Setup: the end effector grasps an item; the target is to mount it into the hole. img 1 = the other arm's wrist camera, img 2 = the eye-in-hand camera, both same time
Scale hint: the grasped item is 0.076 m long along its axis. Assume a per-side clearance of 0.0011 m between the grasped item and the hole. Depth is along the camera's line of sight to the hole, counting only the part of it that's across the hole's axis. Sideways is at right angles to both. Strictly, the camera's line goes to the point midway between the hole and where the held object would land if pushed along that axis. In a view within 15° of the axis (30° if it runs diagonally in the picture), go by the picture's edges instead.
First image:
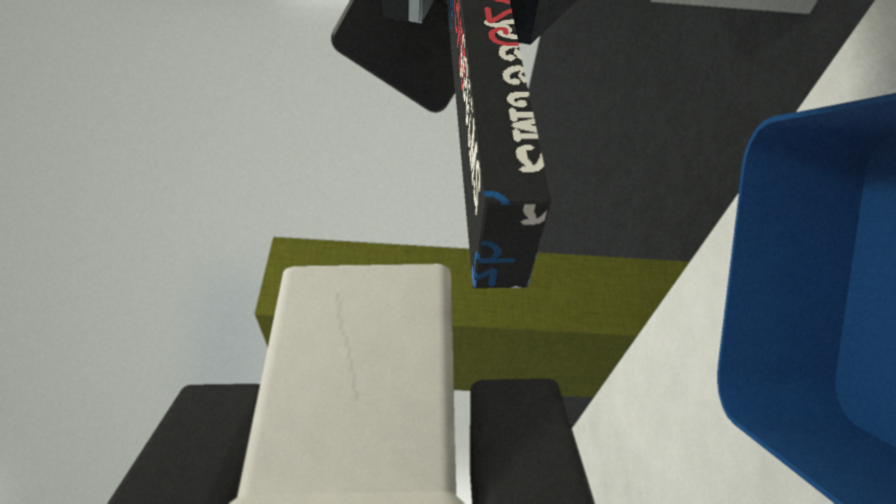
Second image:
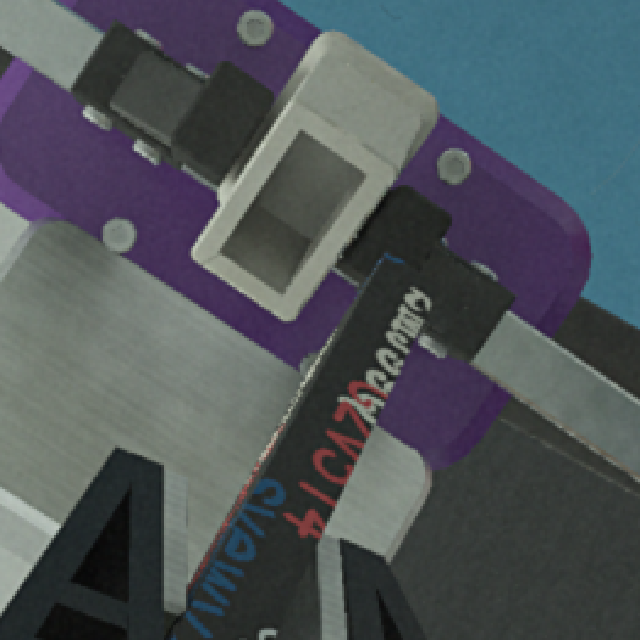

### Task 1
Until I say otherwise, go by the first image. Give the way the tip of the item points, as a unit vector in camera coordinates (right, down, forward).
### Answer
[0.05, 0.80, -0.60]

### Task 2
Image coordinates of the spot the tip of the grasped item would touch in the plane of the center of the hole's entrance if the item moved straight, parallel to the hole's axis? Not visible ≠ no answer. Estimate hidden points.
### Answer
(517, 332)

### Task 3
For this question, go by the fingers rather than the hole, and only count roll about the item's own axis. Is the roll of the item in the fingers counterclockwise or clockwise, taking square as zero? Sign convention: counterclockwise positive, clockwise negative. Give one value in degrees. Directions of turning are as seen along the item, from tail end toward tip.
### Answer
0

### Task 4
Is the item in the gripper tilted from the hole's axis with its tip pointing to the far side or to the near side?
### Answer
Far side

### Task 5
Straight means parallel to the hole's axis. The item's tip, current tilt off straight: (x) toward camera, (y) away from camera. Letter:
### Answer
y

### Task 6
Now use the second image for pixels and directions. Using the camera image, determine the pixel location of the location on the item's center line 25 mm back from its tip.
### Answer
(322, 427)

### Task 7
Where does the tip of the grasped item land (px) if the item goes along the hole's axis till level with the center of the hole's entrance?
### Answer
(391, 285)

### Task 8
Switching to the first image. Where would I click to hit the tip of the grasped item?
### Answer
(508, 250)

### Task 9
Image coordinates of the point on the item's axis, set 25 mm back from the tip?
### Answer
(488, 103)

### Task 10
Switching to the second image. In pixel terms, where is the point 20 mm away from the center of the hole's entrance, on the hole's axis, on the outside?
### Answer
(253, 281)

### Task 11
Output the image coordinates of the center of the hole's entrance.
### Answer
(291, 214)

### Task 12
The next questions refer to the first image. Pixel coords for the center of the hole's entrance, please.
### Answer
(378, 335)

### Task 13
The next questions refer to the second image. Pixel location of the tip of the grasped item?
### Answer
(376, 321)

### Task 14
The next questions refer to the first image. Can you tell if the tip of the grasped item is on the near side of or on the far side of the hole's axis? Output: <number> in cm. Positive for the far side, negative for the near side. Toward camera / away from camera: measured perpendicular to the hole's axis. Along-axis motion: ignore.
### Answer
0.0

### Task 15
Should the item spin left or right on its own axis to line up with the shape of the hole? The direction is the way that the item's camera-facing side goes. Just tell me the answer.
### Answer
Left

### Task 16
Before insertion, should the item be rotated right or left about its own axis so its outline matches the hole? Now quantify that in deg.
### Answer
3 degrees left

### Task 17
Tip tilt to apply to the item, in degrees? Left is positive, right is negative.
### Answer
+2°

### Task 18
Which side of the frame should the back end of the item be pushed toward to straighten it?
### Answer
Right

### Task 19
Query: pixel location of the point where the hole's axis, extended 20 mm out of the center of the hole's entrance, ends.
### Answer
(388, 193)
